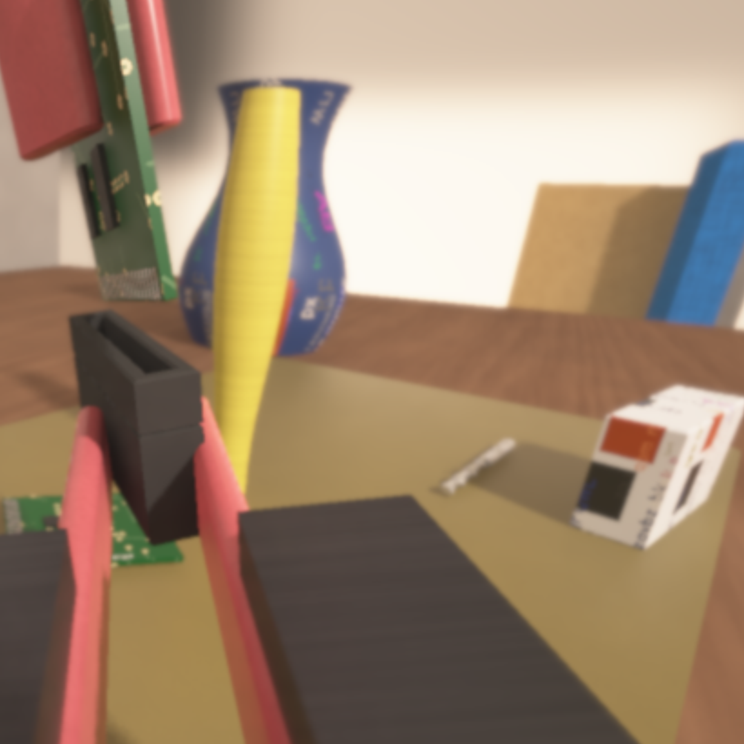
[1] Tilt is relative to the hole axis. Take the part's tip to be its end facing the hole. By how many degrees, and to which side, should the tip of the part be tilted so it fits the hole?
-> 5.7° to the left

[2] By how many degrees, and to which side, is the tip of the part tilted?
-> 5.7° to the right

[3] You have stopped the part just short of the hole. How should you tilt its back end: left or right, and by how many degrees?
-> Right, 5.7°

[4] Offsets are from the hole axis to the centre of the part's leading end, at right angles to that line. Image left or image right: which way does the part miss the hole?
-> Image right

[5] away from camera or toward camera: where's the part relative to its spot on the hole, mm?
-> toward camera, 3 mm

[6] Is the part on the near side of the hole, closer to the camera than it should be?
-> Yes

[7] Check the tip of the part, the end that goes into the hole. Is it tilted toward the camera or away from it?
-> Toward the camera

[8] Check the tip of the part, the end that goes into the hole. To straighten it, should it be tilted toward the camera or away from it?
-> Away from it

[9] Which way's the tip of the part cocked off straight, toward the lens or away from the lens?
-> Toward
